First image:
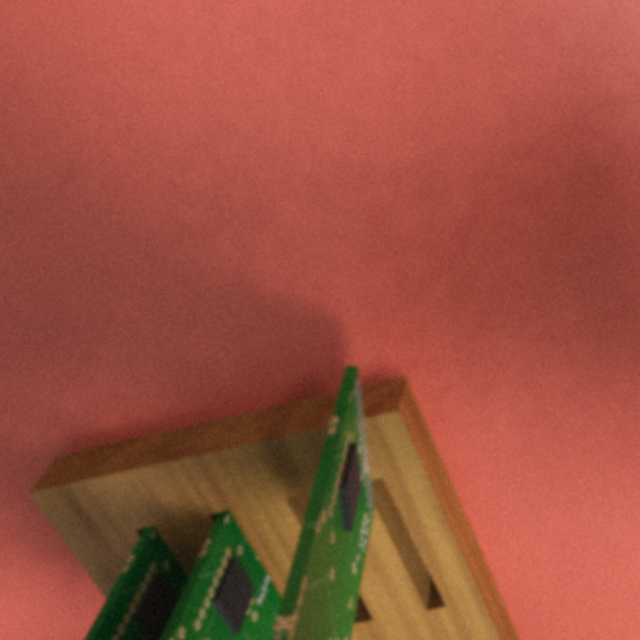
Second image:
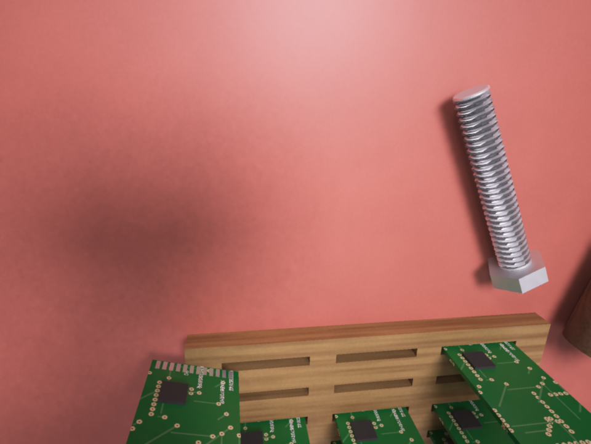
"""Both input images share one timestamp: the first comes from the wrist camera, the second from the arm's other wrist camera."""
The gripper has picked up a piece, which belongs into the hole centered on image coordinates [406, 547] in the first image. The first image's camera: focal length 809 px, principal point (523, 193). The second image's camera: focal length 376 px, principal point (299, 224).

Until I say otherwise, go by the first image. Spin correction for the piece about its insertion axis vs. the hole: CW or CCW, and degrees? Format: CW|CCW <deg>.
CCW 16

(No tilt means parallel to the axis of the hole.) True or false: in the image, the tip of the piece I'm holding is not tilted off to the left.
False

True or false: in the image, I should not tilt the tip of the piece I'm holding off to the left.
True

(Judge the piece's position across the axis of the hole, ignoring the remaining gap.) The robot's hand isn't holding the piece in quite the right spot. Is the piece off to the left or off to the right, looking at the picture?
It's off to the left.

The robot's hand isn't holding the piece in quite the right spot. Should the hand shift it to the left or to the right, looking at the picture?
It should shift it to the right.

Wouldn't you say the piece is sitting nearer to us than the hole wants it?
Yes

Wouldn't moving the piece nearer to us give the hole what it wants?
No

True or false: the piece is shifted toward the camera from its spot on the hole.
True
